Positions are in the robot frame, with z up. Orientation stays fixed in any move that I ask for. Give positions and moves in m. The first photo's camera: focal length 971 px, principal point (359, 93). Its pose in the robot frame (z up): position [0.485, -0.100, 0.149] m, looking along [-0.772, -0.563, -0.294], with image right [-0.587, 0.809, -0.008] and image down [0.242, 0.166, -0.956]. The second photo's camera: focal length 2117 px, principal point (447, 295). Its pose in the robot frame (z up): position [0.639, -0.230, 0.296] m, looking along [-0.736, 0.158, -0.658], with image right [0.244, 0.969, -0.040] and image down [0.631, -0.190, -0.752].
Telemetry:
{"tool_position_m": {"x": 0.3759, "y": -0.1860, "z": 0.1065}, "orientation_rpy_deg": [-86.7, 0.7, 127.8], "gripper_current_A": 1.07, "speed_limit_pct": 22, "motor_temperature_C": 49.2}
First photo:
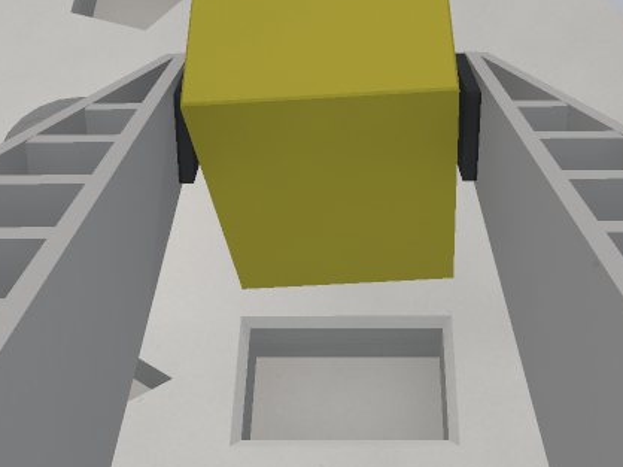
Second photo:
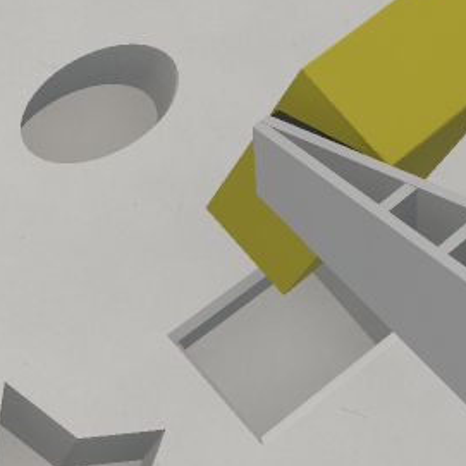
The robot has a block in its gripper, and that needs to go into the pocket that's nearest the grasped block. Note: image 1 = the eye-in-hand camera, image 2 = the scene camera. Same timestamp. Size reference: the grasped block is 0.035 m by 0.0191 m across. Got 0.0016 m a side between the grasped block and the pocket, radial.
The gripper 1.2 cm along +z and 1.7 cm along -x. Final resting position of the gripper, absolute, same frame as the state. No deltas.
{"x": 0.3589, "y": -0.1860, "z": 0.1185}
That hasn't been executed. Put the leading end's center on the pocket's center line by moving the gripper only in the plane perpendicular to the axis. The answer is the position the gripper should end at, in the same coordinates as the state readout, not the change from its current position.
{"x": 0.3844, "y": -0.1809, "z": 0.1001}
